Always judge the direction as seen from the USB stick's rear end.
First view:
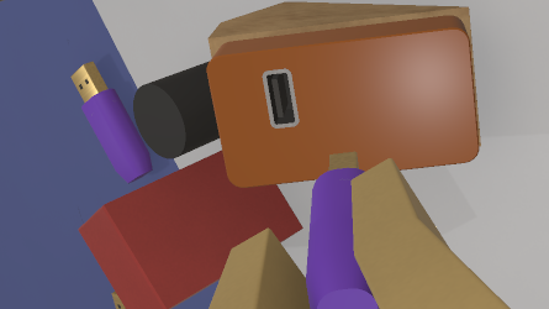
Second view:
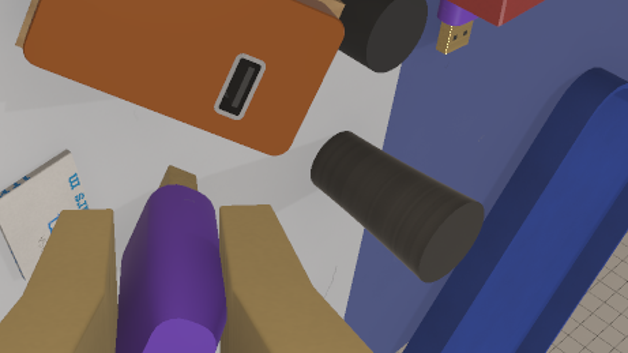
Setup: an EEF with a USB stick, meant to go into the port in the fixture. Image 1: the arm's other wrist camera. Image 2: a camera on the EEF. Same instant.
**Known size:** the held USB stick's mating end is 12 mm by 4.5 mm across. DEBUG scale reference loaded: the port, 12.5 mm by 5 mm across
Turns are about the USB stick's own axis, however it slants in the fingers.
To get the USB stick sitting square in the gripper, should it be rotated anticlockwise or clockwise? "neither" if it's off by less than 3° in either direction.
Anticlockwise
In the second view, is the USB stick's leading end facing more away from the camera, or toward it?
Away
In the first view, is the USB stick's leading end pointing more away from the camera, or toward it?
Away
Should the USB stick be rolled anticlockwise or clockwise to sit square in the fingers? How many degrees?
Anticlockwise, 25°
